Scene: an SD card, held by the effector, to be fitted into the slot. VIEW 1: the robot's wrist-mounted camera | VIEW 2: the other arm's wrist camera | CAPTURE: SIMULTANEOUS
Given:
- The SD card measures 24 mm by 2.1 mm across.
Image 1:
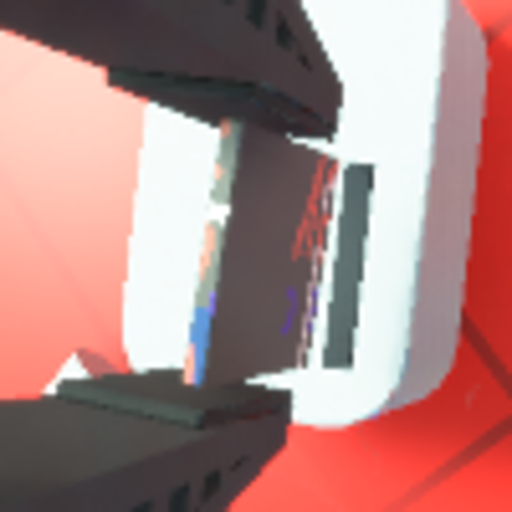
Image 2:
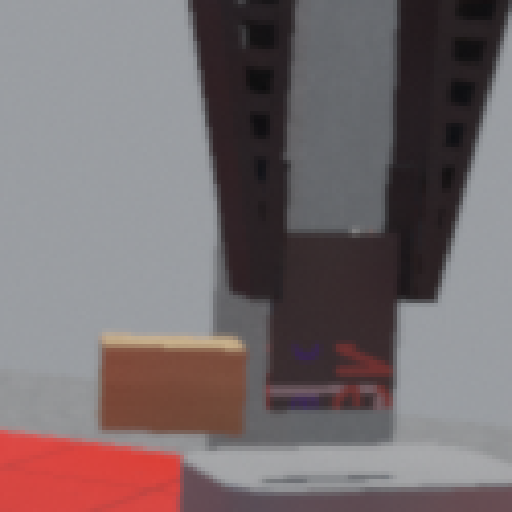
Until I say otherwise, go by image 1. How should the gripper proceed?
Roll the SD card 3 deg anticlockwise, as seen from its rear end. Then guide it straight in.

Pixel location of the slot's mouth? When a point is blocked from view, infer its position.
(348, 266)

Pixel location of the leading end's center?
(316, 261)

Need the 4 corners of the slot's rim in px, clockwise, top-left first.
(345, 161), (375, 164), (351, 371), (321, 367)

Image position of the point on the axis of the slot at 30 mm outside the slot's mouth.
(270, 255)

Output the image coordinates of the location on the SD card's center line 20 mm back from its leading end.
(257, 256)

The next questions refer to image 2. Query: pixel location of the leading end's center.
(330, 408)

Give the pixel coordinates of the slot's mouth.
(327, 479)

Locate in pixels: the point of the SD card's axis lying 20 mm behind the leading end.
(334, 298)

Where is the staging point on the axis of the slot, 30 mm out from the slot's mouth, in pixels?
(335, 313)

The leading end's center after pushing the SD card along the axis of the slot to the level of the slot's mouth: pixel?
(326, 478)

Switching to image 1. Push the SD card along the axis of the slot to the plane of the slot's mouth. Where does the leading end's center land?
(345, 265)

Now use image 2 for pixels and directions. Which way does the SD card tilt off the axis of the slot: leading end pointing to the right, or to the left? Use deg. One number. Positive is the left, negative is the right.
-1
